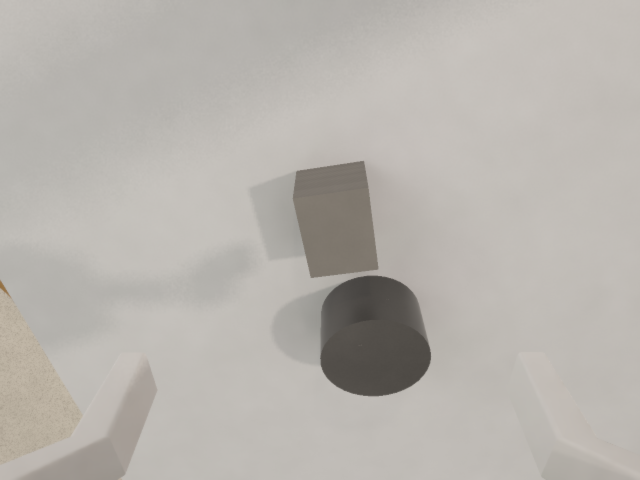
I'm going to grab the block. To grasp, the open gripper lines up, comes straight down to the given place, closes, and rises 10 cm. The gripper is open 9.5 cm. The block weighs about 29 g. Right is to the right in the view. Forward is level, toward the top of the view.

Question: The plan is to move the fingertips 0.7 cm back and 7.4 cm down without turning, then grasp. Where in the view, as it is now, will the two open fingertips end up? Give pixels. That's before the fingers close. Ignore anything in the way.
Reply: [214, 242] and [447, 240]

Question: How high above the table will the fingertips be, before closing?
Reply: 3.2 cm

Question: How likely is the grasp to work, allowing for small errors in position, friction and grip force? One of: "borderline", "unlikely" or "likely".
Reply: unlikely
